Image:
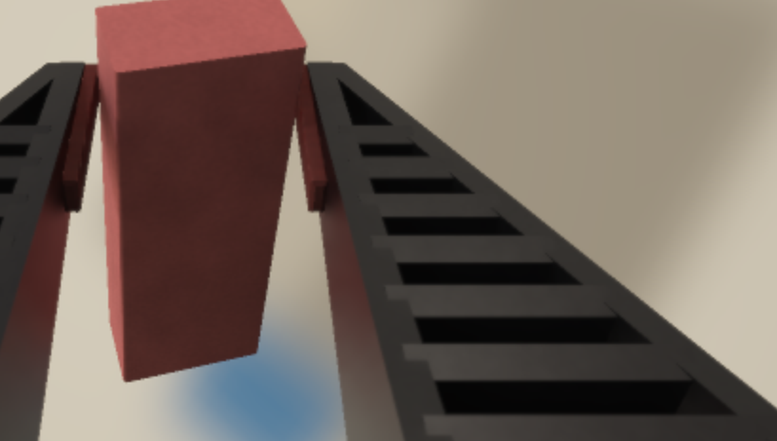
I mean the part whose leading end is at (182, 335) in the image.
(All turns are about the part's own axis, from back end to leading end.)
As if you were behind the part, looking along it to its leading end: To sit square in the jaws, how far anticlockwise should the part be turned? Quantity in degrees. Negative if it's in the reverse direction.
-16
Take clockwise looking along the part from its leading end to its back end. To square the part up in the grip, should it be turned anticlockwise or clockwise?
anticlockwise
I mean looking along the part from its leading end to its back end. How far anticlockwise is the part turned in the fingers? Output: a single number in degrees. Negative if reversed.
-16
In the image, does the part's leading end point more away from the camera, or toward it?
away
